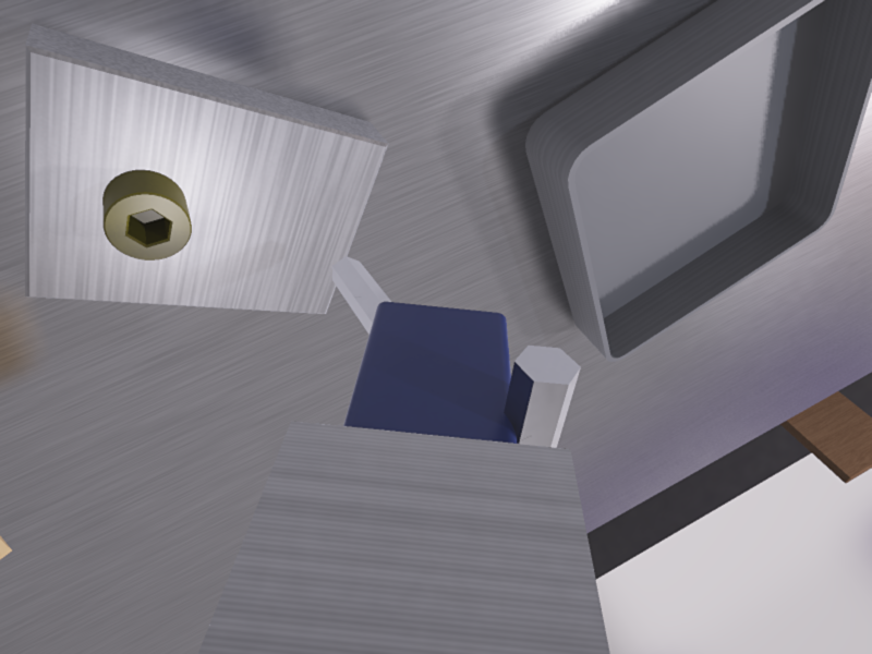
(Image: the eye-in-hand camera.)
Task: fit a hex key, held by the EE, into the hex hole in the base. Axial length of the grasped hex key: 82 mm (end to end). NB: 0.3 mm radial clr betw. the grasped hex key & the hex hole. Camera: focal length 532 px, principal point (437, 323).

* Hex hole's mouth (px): (149, 228)
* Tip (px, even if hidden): (345, 270)
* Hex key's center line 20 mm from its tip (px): (374, 309)
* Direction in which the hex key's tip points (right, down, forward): [-0.46, -0.53, 0.71]
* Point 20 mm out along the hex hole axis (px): (155, 280)
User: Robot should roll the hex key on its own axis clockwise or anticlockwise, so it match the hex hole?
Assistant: clockwise
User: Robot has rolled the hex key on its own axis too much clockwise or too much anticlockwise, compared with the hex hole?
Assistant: anticlockwise
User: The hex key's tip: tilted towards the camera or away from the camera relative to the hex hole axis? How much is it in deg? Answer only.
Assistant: Away, 7 deg
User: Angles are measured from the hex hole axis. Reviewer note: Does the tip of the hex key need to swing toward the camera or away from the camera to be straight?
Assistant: The tip needs to swing 7° toward the camera.
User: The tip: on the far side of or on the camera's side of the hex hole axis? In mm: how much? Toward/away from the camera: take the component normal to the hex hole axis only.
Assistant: Far side, 19.6 mm
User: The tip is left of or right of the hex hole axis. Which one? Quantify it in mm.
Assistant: Right, 39.8 mm
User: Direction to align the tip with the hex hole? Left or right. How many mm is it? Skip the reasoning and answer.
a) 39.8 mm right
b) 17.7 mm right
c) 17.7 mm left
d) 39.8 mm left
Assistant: d
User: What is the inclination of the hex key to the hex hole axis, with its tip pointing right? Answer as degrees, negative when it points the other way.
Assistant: -3
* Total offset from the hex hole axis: 44.4 mm
